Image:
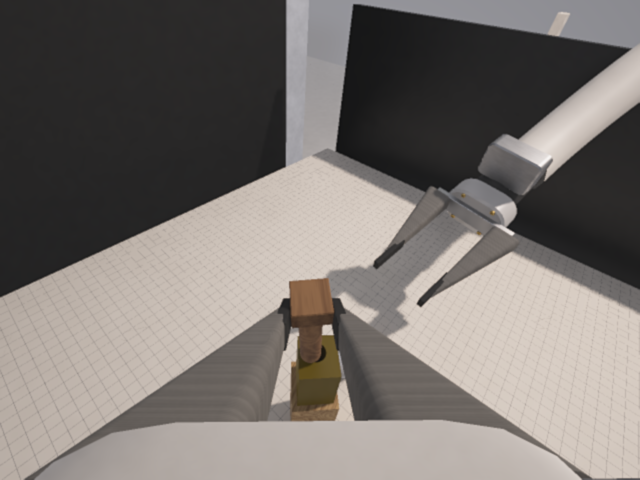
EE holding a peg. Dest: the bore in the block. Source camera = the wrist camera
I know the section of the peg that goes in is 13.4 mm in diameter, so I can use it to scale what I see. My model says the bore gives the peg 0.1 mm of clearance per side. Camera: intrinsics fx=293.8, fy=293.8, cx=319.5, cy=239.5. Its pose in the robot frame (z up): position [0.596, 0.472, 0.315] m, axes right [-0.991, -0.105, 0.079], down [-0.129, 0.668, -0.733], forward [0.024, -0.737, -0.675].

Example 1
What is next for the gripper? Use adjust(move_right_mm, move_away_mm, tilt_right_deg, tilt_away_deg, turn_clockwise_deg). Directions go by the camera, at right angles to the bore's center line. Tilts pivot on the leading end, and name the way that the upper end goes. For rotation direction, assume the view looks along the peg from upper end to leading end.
adjust(3.6, 2.5, 2, 6, 0)
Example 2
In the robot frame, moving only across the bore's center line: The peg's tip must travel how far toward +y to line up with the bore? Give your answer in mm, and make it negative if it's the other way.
-2.5
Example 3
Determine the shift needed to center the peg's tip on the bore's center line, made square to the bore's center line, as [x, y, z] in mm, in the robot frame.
[-3.6, -2.5, 0.0]
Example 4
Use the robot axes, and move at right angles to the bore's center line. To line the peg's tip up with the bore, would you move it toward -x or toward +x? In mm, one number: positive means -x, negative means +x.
3.6
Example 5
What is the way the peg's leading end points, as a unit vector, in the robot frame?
[-0.04, -0.11, -0.99]
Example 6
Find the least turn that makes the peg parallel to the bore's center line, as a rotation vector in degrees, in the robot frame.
[6, -2, 0]
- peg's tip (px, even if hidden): [310, 353]
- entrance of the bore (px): [316, 352]
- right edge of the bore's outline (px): [326, 353]
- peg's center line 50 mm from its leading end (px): [310, 317]
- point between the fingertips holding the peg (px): [311, 308]
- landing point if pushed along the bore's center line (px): [310, 355]
